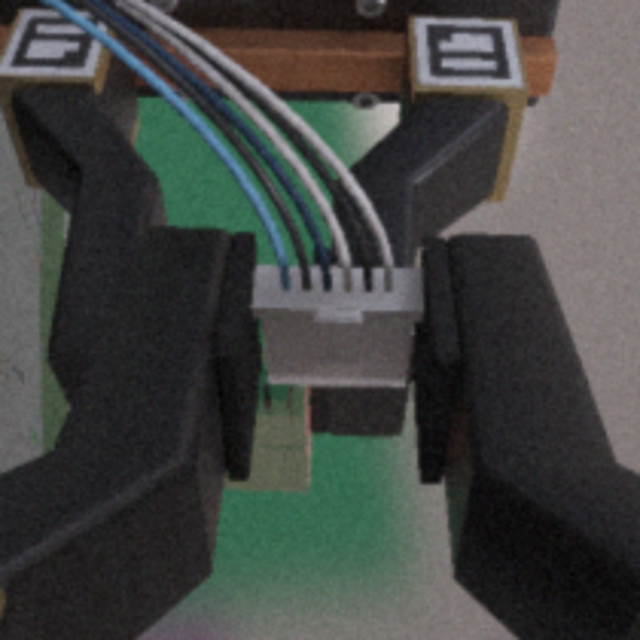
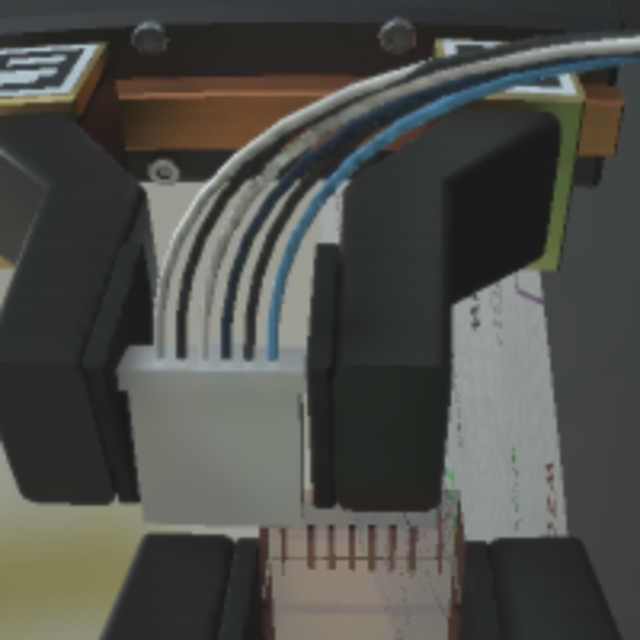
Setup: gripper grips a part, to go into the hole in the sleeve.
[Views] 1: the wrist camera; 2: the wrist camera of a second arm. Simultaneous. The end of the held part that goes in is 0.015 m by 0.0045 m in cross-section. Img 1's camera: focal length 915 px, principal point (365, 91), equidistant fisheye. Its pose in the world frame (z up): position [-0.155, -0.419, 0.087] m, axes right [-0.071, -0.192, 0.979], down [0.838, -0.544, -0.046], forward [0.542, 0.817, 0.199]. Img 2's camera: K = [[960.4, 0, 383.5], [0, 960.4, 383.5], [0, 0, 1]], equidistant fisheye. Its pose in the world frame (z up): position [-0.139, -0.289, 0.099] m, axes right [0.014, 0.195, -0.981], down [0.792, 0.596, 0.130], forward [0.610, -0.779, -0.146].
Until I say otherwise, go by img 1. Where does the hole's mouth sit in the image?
(220, 378)
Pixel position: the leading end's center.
(337, 369)
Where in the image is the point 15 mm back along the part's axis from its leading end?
(338, 296)
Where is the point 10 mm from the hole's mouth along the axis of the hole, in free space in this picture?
(212, 332)
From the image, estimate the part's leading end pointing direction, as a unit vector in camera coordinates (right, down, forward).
[-0.03, 0.72, 0.69]
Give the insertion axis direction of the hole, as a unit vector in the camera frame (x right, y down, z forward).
[-0.04, 0.73, 0.69]
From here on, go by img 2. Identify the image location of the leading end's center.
(225, 514)
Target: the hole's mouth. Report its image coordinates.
(362, 514)
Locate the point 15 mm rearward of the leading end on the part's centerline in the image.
(215, 372)
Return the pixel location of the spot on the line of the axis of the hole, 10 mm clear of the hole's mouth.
(363, 424)
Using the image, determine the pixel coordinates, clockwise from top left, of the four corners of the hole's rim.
(284, 499), (440, 501), (443, 530), (280, 528)
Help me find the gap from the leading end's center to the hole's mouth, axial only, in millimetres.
0.8 mm
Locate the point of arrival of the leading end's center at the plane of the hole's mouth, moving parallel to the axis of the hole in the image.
(225, 520)
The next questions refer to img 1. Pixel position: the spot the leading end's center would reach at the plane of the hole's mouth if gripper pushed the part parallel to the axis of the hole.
(337, 372)
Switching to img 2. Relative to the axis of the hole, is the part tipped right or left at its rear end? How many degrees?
0°
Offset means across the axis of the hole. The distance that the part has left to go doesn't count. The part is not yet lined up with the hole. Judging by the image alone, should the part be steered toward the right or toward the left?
Toward the right
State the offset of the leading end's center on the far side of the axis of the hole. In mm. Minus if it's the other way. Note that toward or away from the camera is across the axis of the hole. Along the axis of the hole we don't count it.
-0.2
